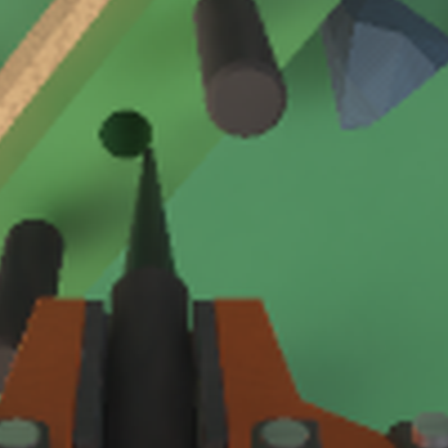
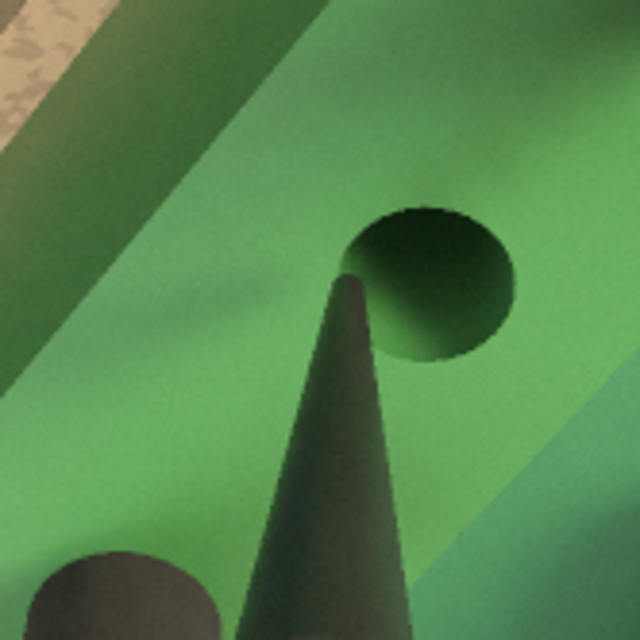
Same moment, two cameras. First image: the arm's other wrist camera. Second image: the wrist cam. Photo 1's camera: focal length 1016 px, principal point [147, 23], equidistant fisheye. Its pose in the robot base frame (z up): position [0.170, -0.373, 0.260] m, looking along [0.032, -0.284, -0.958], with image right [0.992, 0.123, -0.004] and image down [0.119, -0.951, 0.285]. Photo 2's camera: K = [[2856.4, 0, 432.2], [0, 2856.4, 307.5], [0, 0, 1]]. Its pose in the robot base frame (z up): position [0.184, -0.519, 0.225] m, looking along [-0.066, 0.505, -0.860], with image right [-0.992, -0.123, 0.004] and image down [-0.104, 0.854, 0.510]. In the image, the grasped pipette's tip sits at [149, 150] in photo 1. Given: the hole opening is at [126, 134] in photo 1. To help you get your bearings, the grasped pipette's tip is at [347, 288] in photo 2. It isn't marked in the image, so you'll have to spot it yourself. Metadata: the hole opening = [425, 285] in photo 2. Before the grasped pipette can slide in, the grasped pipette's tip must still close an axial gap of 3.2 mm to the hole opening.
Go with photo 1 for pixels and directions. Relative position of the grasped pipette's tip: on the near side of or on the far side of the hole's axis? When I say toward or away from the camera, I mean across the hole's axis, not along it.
Far side

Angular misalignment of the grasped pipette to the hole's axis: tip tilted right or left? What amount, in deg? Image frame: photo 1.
0°

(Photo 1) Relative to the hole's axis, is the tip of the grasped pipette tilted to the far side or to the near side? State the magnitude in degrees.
Near side, 5°

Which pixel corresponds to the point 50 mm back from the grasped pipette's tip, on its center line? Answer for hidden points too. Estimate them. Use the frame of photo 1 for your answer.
[149, 332]

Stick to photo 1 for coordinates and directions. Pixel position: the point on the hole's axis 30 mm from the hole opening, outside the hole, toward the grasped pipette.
[121, 212]

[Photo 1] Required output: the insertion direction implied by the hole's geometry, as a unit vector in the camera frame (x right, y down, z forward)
[0.00, -0.29, 0.96]

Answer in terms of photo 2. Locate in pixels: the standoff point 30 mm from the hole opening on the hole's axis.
[427, 629]

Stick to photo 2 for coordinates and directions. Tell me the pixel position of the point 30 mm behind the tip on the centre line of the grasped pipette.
[328, 588]

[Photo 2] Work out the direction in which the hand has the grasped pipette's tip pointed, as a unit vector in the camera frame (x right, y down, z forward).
[0.00, -0.43, 0.90]

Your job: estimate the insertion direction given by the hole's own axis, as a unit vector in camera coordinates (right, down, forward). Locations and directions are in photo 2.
[0.00, -0.51, 0.86]

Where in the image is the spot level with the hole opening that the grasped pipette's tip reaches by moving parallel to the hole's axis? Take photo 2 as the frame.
[348, 258]

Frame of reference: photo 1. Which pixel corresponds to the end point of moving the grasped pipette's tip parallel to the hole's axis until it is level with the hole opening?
[149, 143]
